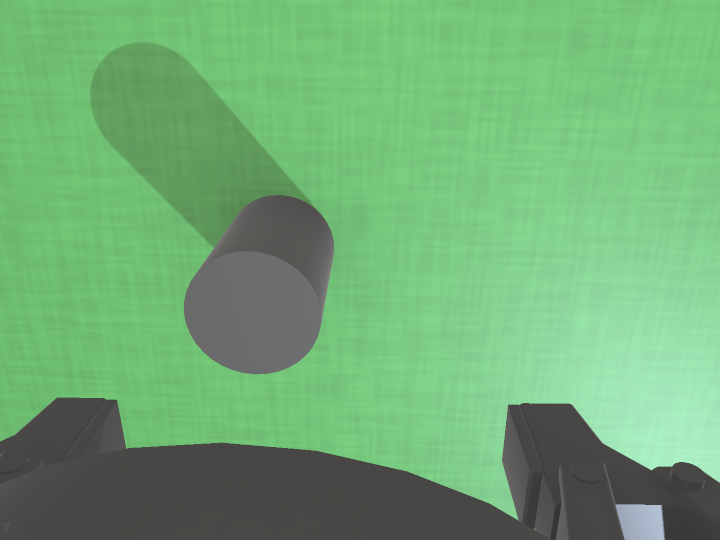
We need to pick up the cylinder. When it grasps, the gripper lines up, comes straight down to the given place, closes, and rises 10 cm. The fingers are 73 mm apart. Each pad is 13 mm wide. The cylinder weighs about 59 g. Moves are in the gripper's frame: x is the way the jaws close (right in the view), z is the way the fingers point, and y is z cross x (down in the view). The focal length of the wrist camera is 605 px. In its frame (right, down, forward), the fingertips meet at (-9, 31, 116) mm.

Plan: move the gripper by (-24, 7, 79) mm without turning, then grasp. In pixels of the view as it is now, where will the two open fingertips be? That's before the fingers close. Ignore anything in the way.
(149, 287) and (377, 289)

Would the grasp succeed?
Yes.

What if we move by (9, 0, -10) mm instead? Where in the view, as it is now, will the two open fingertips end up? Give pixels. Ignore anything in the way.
(150, 461) and (564, 468)

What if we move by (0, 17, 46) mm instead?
(197, 373) and (466, 376)

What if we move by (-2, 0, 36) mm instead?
(173, 336) and (469, 339)
